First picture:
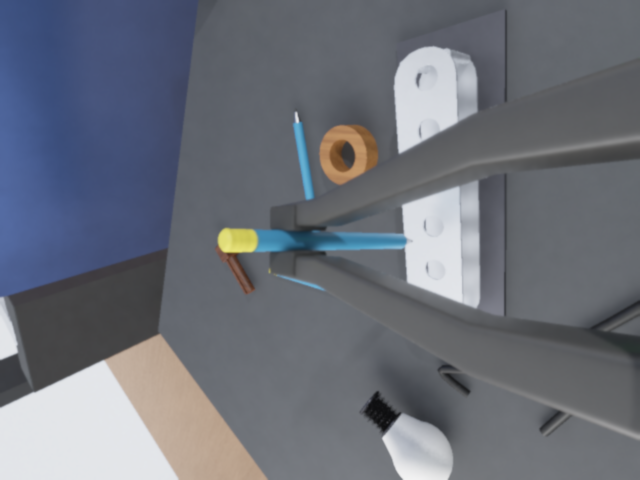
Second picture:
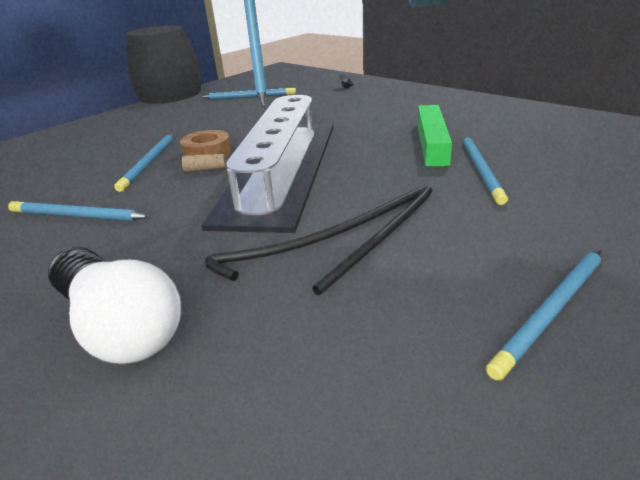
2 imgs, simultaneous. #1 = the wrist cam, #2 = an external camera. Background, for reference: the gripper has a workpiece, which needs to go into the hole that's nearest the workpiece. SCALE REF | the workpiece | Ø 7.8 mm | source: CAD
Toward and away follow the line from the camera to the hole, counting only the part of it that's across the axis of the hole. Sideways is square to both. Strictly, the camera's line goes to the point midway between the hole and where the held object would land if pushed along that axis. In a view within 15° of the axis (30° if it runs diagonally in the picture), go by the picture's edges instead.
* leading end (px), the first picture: (412, 241)
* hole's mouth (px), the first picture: (433, 226)
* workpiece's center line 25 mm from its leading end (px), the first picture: (386, 241)
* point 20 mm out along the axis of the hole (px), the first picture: (417, 235)
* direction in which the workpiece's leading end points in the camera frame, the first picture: [0.71, 0.00, 0.71]
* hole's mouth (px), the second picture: (273, 131)
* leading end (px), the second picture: (263, 109)
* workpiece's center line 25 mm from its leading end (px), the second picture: (258, 73)
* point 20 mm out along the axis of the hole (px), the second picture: (270, 105)
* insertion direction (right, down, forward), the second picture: [0.07, 0.84, 0.54]
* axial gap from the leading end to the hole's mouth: 19 mm
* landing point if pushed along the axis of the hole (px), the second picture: (267, 133)
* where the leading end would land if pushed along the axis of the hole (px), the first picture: (426, 232)
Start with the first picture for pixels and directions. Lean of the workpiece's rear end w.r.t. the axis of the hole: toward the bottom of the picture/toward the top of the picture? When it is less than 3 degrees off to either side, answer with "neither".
up
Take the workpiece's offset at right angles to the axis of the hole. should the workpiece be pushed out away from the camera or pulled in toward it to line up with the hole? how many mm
pulled in toward the camera, 6 mm
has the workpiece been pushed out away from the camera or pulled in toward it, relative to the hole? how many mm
pushed out away from the camera, 6 mm
